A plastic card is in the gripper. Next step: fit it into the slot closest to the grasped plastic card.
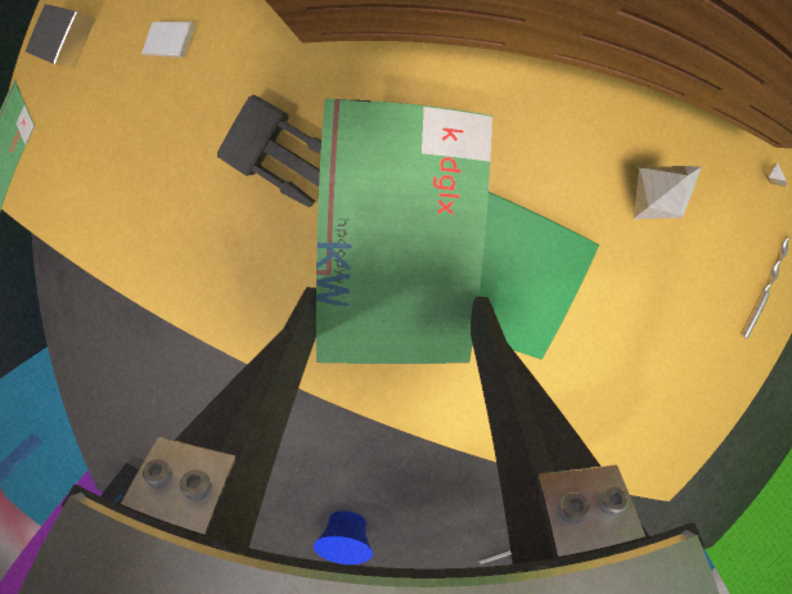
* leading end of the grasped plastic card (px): [411, 104]
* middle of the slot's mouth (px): [413, 34]
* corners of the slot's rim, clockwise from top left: [322, 33], [504, 43], [502, 45], [324, 36]
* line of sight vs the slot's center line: 68.1°
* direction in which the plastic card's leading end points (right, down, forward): [0.06, -0.97, -0.23]
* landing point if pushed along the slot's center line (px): [414, 41]
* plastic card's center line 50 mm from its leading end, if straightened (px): [403, 257]
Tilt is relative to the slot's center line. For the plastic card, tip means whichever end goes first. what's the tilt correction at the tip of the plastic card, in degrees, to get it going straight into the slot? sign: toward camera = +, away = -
+5.3°
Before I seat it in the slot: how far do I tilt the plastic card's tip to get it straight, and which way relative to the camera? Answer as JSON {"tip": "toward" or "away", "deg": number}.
{"tip": "toward", "deg": 5.3}
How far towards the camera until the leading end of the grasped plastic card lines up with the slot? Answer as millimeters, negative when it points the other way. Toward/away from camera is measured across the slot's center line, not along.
6
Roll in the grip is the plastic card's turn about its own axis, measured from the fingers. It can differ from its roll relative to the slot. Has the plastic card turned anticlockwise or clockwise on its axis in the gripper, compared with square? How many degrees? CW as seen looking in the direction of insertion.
clockwise, 8.6°
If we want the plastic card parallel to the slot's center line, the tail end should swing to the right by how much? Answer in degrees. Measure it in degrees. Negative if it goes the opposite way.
0.4
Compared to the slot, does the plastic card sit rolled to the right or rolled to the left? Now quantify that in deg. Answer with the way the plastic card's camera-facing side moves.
right, 8.6°
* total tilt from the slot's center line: 5.4°
